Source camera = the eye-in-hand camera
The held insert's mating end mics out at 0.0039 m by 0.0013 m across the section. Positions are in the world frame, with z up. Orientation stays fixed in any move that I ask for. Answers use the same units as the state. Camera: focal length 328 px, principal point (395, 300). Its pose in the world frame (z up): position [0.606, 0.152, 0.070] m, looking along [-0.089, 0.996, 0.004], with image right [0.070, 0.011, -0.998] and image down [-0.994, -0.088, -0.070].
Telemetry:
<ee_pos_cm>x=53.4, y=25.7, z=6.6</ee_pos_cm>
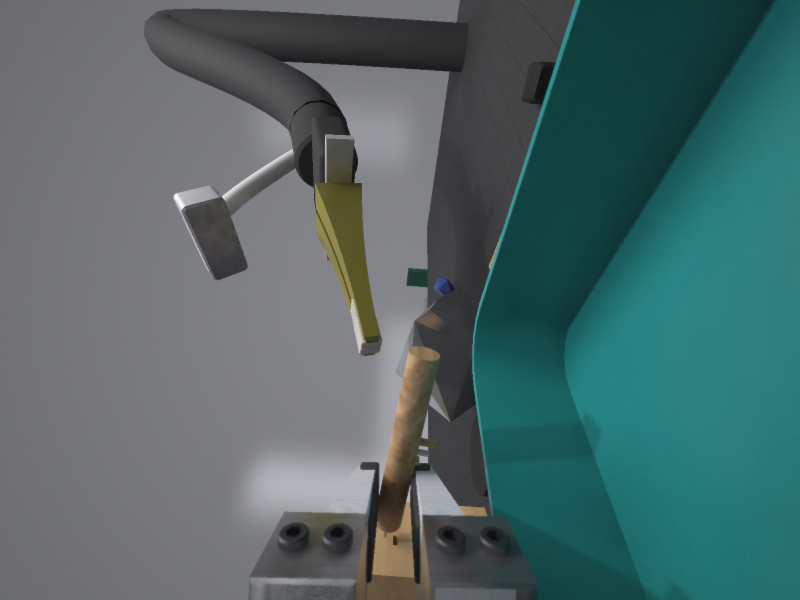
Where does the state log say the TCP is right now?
x=53.4, y=25.7, z=6.6
